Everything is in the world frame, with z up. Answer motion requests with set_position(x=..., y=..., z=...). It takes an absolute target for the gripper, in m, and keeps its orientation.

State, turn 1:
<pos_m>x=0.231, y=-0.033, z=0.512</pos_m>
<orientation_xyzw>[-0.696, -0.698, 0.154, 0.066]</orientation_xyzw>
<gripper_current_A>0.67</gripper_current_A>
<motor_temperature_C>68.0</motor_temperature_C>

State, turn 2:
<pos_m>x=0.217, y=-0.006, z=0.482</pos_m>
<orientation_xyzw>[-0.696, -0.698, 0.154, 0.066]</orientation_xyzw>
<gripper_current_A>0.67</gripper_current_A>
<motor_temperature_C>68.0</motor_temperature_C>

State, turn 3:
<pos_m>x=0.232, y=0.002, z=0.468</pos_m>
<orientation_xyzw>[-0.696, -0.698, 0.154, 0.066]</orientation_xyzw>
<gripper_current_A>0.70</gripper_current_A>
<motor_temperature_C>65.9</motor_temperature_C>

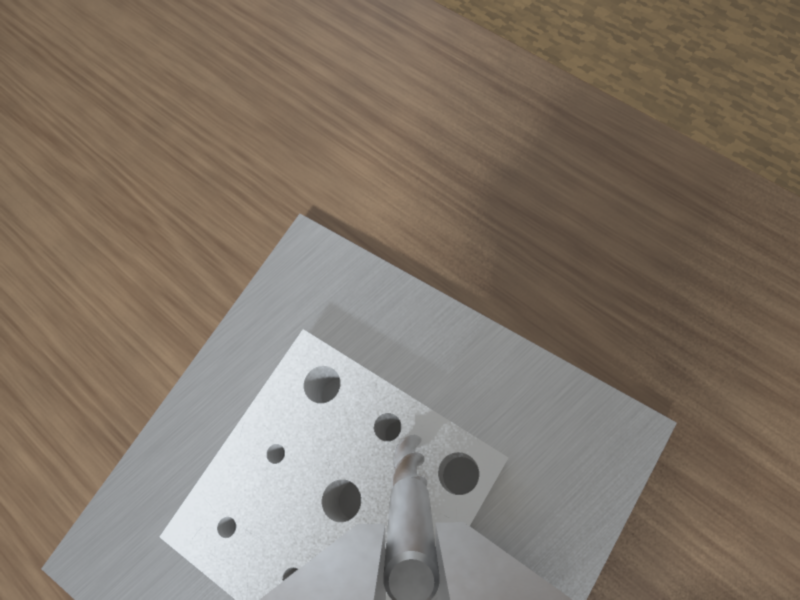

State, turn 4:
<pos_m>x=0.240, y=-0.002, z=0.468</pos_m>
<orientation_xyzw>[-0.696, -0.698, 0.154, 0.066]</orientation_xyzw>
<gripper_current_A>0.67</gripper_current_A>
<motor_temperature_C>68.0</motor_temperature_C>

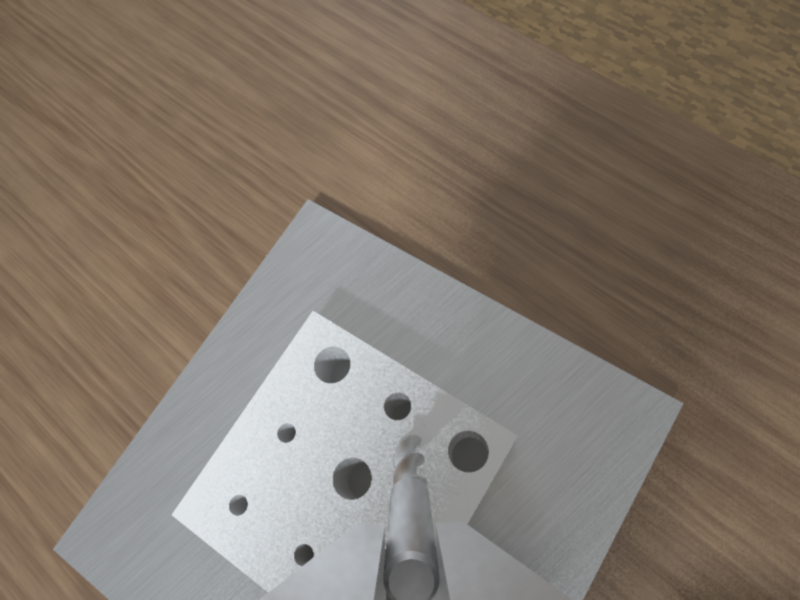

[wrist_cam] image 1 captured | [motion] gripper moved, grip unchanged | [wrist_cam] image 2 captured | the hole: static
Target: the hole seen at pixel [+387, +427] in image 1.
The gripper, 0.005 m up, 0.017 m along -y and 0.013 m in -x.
set_position(x=0.227, y=-0.019, z=0.473)
